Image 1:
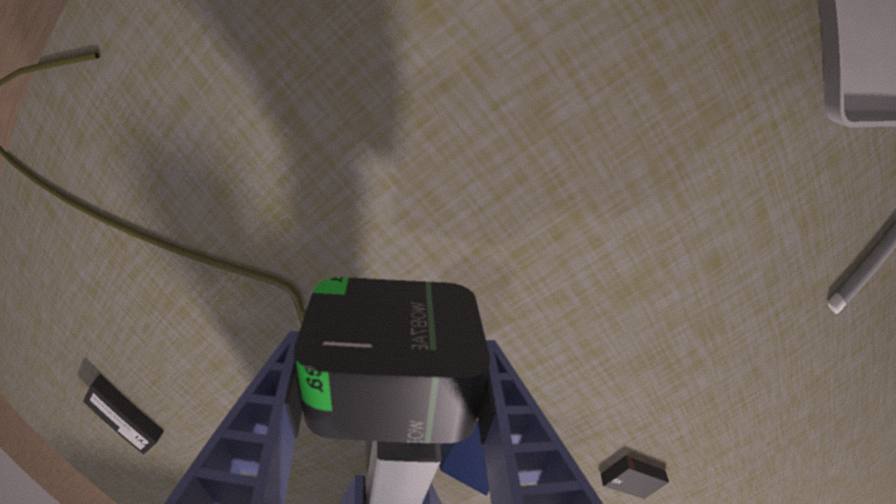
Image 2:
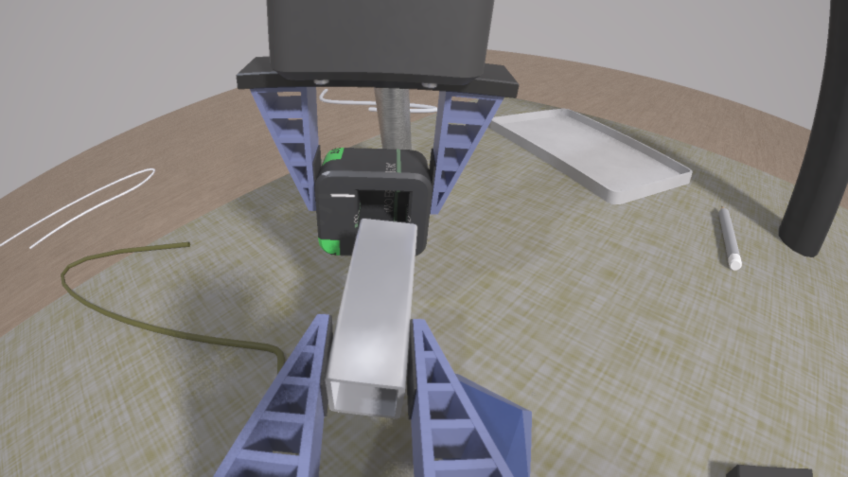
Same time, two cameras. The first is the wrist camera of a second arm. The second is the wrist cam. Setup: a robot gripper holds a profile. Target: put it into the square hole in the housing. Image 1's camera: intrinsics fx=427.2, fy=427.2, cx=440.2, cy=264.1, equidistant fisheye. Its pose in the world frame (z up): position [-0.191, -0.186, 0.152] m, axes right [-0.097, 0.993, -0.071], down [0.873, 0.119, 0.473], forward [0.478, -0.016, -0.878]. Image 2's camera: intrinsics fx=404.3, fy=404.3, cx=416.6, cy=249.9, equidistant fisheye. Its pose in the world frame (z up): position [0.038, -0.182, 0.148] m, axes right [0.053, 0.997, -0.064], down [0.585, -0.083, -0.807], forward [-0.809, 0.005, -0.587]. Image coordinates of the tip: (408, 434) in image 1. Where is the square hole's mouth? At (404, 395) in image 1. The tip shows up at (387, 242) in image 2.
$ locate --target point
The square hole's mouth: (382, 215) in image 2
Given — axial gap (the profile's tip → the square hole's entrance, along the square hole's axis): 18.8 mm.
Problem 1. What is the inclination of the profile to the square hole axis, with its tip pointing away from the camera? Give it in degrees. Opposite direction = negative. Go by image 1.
-7
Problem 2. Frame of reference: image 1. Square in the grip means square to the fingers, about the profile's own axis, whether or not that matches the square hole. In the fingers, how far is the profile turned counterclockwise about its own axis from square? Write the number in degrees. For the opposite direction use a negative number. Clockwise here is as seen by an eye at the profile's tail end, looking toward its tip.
0
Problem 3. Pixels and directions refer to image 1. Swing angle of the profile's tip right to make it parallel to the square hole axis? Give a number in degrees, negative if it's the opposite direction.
-6
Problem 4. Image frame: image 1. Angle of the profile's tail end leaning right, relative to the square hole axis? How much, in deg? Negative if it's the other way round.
-6
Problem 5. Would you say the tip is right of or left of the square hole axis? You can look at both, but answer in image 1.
Right
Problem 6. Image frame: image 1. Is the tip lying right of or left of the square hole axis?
Right
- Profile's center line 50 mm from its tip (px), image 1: (391, 494)
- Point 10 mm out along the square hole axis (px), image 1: (403, 417)
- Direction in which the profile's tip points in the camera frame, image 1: [0.19, -0.80, -0.57]
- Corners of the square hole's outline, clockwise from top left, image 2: (357, 192), (409, 193), (406, 237), (357, 235)
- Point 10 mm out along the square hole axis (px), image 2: (382, 228)
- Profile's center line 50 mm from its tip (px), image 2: (369, 361)
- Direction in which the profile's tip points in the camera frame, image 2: [0.05, -0.68, 0.74]
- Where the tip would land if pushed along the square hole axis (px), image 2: (387, 215)
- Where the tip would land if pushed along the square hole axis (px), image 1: (411, 395)
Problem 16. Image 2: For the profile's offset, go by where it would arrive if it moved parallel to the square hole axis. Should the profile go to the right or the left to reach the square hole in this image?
The left
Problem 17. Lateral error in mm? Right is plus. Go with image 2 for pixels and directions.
2.0 mm
